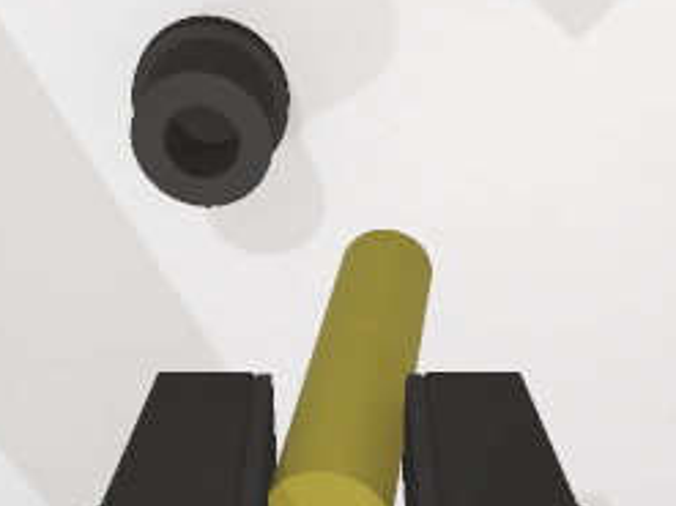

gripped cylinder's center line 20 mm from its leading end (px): (364, 361)

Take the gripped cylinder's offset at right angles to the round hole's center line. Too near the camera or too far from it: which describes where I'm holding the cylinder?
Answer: Too near the camera.

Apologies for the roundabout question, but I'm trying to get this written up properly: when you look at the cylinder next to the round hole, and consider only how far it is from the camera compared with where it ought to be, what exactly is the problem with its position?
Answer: It's too close to the camera
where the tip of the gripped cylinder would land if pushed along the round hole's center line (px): (377, 114)
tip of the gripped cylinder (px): (386, 271)

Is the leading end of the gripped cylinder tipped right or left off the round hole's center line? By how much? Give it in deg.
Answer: right, 9°
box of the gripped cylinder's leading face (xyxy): [340, 229, 431, 311]
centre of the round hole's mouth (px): (201, 142)

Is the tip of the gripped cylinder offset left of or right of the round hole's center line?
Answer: right
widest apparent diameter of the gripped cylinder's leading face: 92 px
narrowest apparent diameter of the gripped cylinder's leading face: 81 px
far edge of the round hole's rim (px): (200, 178)
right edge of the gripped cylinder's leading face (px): (431, 280)
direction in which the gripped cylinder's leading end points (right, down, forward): [0.15, -0.65, 0.75]

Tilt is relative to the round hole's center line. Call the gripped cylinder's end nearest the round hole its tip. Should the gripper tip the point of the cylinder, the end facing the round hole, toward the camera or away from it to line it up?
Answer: Toward the camera
